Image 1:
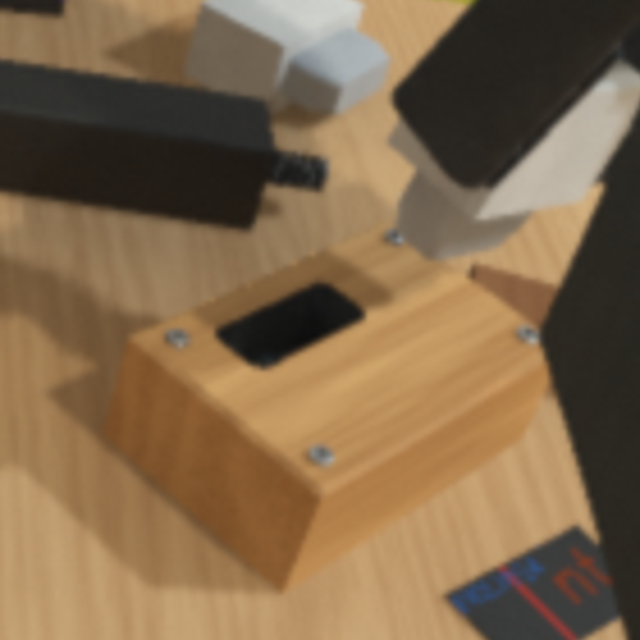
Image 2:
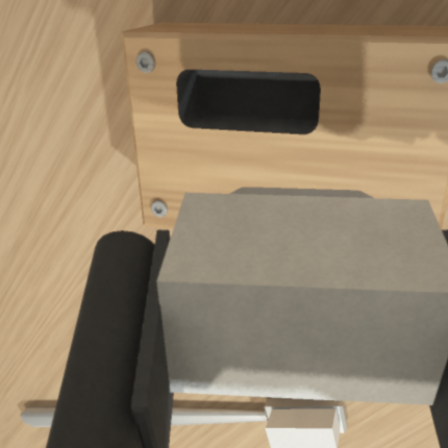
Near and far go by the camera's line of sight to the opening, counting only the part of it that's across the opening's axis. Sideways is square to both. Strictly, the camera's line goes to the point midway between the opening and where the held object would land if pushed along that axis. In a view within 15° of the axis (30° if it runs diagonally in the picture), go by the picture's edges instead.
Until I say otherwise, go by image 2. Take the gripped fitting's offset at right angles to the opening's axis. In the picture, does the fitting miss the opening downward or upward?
It misses downward in the picture.
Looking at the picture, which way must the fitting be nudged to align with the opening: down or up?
Up
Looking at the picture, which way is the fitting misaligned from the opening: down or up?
Down
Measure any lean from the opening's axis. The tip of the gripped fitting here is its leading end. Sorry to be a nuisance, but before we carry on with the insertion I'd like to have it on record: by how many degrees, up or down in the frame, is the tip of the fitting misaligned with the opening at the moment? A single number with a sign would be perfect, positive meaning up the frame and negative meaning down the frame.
+6°
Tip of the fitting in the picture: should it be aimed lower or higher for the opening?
lower
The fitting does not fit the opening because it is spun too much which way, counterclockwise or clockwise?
clockwise
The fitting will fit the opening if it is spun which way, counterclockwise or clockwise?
counterclockwise
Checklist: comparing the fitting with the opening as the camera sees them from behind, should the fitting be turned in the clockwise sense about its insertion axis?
No
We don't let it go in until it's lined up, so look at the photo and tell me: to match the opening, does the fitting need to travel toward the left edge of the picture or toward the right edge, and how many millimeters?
Toward the left edge, 16 mm
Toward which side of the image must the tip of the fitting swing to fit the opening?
Right
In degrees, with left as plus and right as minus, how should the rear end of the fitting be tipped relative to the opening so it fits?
+11°
